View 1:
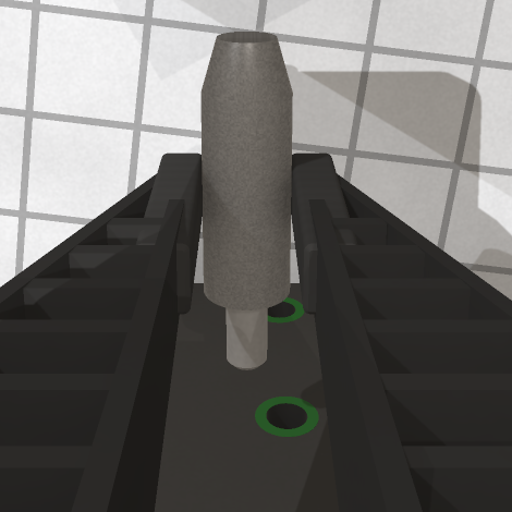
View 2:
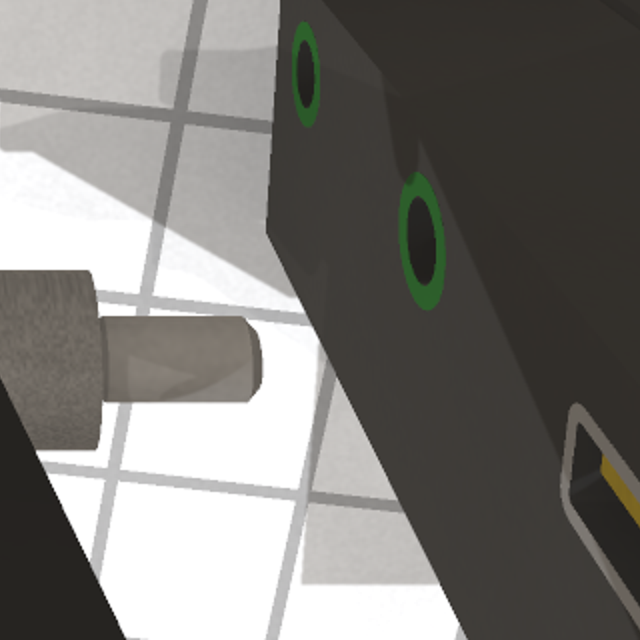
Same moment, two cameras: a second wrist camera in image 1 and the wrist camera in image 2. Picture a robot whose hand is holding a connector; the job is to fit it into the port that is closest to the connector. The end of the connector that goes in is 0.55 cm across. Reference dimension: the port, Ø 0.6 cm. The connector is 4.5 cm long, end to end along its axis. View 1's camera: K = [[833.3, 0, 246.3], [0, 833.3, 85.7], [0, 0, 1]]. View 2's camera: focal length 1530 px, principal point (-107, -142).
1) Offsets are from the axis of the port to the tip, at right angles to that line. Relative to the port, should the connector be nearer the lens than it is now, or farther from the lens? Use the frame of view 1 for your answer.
Farther
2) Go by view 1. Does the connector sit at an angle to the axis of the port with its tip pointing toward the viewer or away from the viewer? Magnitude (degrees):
0°
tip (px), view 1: (246, 361)
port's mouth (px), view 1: (286, 416)
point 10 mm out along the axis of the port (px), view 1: (287, 355)
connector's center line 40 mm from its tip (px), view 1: (246, 75)
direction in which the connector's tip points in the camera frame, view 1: [0.00, 0.97, 0.25]
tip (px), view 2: (256, 358)
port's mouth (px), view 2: (421, 240)
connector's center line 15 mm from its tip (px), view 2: (30, 358)
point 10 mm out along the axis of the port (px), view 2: (276, 240)
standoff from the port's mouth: 12.3 mm
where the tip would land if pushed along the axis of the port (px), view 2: (441, 358)
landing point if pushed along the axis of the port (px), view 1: (246, 440)
